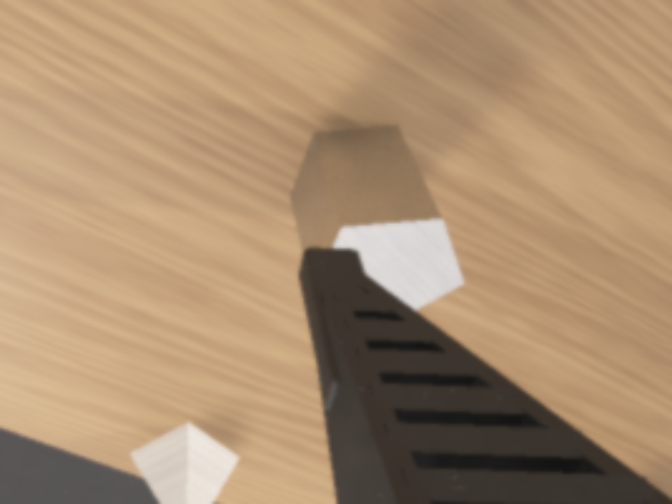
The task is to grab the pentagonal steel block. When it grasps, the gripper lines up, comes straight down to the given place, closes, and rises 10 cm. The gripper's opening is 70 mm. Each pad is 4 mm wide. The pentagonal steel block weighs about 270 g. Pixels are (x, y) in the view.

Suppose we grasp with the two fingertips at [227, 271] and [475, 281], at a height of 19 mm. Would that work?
No.
